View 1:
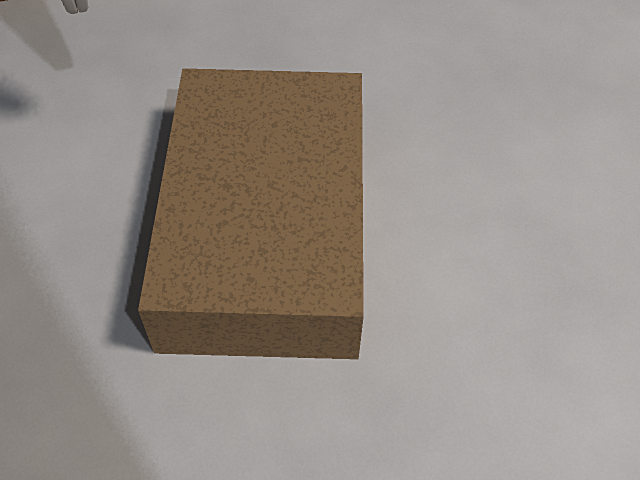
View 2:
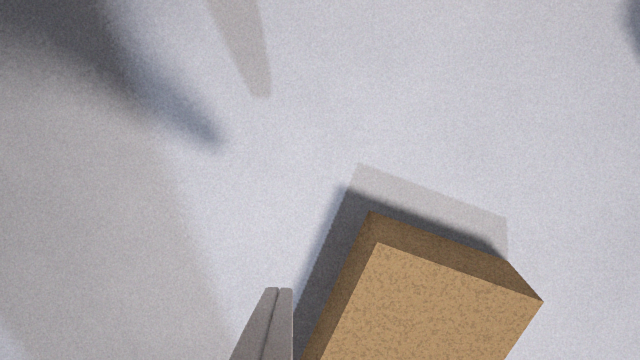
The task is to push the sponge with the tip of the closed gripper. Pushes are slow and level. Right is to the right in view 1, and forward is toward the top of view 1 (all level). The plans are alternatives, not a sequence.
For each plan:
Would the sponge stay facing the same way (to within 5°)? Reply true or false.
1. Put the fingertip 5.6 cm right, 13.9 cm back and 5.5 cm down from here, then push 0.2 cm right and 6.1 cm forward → true
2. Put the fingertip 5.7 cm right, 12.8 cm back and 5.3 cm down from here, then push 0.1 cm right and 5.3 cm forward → true
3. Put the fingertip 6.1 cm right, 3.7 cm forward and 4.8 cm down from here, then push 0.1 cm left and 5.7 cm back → true
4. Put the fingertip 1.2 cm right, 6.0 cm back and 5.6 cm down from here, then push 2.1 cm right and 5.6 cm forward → false
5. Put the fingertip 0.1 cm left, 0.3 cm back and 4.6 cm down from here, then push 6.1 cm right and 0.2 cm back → false
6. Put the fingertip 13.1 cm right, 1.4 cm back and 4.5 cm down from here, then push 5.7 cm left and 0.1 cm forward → false
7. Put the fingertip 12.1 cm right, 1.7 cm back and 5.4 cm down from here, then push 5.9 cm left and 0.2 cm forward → false
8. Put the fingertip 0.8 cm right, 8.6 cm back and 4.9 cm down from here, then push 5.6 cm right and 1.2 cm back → false
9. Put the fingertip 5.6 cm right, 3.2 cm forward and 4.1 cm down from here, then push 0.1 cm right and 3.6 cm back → true
